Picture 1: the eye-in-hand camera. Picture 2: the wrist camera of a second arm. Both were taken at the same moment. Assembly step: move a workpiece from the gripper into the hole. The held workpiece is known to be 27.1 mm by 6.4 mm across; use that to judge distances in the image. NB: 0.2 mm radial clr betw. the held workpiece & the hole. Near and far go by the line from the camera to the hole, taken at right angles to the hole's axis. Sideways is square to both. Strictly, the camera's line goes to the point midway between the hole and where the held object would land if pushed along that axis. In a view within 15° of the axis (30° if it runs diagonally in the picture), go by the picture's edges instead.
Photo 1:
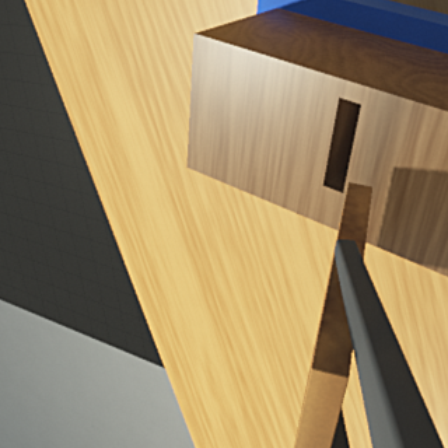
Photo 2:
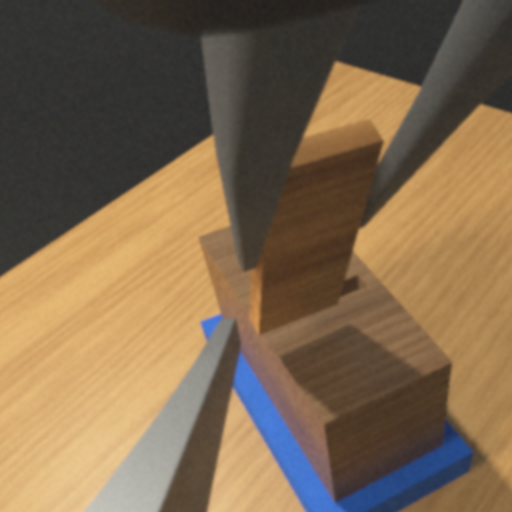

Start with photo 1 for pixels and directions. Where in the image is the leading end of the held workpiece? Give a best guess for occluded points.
[350, 227]

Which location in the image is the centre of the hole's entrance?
[341, 147]

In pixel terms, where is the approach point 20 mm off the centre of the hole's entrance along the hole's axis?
[306, 172]

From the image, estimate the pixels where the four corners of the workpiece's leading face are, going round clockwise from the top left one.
[348, 181], [372, 186], [352, 270], [330, 265]

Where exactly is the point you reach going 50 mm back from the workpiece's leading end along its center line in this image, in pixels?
[330, 347]

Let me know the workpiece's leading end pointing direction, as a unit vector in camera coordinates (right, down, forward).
[0.21, -0.47, 0.85]

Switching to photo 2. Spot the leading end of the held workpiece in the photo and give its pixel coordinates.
[294, 311]

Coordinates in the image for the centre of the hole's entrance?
[327, 294]

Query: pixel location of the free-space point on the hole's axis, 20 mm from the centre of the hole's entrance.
[322, 248]

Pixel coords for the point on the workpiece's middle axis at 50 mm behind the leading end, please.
[310, 212]

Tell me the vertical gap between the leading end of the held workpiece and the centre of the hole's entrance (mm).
10.4 mm

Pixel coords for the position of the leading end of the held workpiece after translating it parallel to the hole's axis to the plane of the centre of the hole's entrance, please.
[298, 334]

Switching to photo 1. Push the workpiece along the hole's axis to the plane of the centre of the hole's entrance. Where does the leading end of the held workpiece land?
[366, 212]

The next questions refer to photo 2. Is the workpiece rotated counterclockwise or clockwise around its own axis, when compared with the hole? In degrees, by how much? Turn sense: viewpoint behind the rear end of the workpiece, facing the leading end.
0 deg

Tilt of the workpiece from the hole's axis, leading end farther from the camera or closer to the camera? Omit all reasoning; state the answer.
farther

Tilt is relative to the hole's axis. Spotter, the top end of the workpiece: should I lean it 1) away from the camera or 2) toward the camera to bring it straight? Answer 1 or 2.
1

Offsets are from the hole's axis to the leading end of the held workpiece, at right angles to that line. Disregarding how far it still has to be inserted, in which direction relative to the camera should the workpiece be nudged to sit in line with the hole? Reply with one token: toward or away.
away

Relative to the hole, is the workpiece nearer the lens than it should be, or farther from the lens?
Nearer

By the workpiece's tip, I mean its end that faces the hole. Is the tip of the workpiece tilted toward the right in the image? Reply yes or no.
no

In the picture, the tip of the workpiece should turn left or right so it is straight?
right

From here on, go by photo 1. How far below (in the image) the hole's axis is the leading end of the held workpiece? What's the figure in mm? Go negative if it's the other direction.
+18.7

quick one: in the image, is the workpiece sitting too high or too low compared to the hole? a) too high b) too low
b
